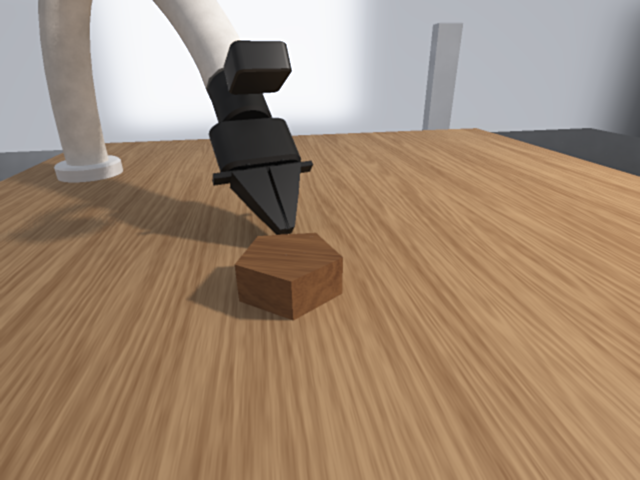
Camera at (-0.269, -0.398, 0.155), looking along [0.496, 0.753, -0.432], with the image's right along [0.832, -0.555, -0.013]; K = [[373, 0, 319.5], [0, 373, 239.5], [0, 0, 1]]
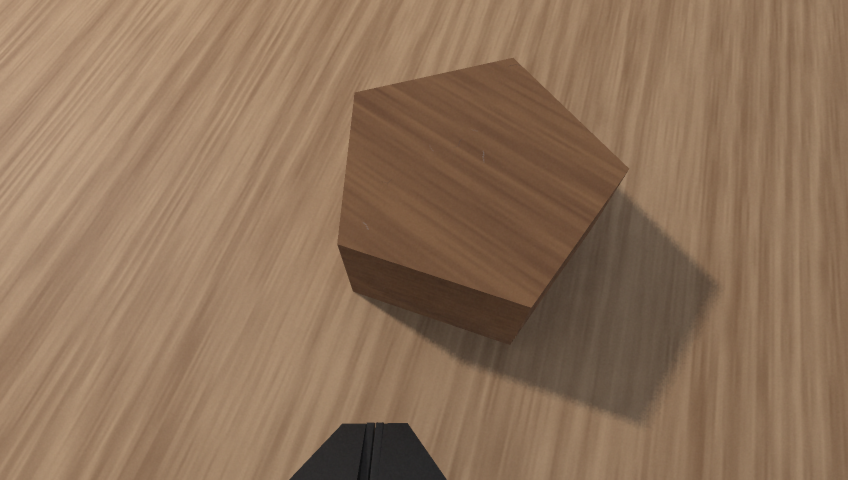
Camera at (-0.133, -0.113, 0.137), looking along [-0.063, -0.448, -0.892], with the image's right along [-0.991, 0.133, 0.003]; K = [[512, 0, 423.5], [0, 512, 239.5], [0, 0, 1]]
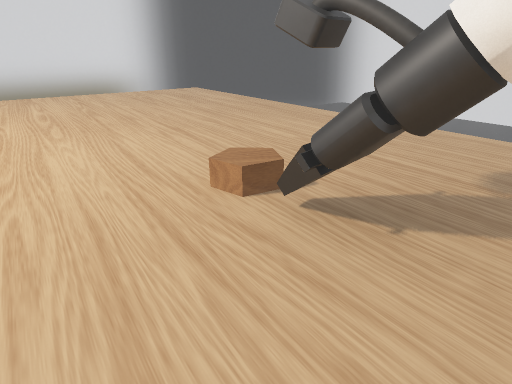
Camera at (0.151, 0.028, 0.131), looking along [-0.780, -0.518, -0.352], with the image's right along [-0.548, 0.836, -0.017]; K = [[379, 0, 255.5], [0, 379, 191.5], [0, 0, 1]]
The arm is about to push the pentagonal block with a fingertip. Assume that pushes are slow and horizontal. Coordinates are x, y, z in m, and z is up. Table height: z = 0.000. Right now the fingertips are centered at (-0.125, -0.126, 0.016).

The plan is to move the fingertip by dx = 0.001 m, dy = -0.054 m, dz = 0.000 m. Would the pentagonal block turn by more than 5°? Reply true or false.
true

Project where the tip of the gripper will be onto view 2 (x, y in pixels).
(355, 228)
